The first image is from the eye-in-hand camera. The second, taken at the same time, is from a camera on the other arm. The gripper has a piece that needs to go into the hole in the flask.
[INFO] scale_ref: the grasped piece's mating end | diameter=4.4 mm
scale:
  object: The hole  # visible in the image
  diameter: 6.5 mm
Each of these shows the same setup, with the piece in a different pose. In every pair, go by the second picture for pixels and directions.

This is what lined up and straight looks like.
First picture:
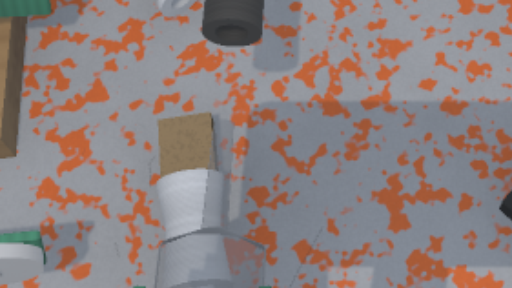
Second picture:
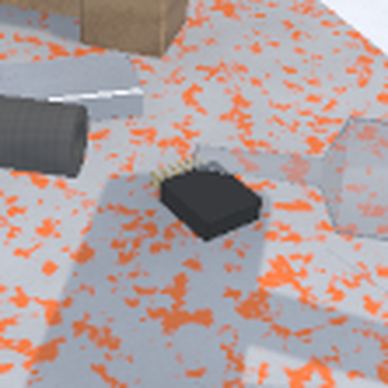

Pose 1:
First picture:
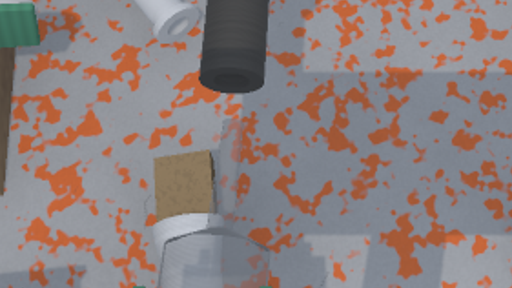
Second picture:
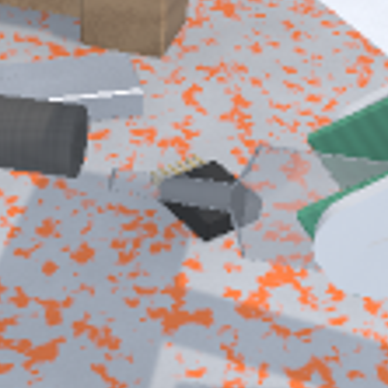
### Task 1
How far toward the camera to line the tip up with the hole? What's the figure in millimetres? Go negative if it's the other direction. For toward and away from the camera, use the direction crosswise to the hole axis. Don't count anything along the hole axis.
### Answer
3.6
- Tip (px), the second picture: (111, 179)
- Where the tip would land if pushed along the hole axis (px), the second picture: (80, 175)

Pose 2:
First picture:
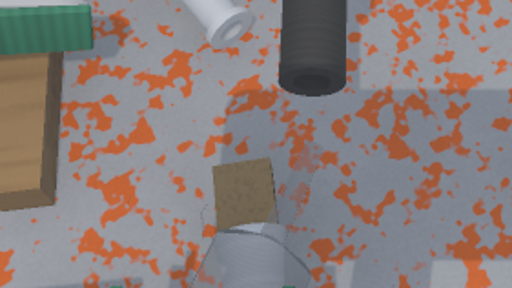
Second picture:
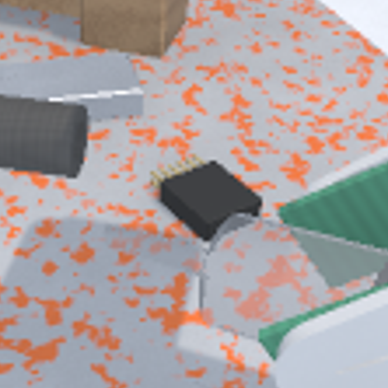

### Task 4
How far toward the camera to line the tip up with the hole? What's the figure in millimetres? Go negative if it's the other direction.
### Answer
10.5
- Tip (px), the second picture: (108, 235)
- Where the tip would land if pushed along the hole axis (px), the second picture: (81, 231)

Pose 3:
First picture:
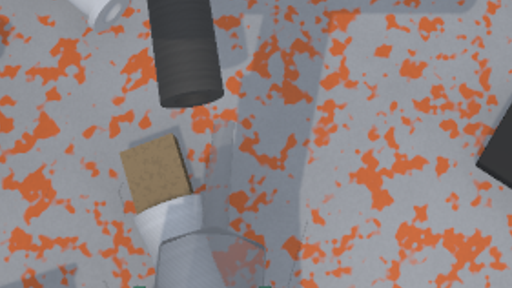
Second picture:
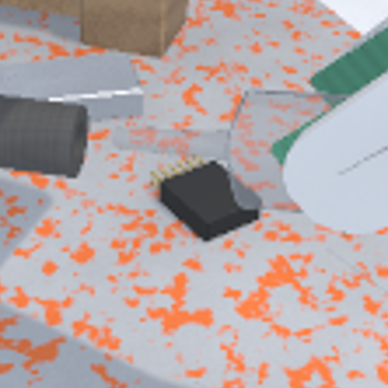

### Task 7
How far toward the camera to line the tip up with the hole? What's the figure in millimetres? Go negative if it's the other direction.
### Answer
4.8
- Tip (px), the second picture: (117, 137)
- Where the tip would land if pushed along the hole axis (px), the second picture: (87, 134)
